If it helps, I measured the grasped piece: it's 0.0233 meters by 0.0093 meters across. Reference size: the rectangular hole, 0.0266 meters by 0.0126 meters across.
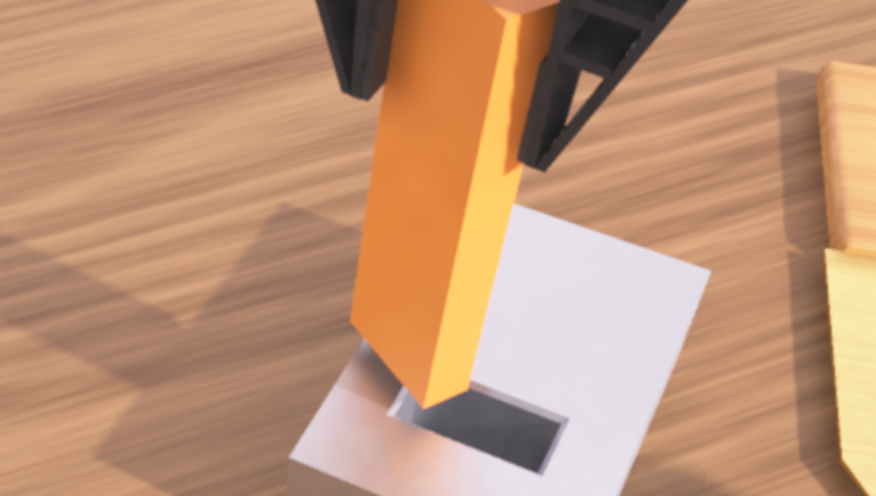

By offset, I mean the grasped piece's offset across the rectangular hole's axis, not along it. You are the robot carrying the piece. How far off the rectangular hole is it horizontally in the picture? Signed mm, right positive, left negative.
-14 mm
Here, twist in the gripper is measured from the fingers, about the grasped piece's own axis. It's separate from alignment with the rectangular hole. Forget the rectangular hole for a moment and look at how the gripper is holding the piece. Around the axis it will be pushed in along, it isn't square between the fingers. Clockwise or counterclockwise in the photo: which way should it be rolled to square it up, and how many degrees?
counterclockwise, 29 degrees
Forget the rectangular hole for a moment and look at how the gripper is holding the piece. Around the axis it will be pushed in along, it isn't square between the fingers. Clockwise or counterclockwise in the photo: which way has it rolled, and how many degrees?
clockwise, 29 degrees
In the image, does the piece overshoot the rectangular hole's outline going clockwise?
Yes.
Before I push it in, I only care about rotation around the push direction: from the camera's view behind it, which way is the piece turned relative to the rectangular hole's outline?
Clockwise
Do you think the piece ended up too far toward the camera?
No
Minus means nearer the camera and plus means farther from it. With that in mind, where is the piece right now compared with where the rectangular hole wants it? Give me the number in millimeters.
+7 mm
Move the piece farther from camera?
No
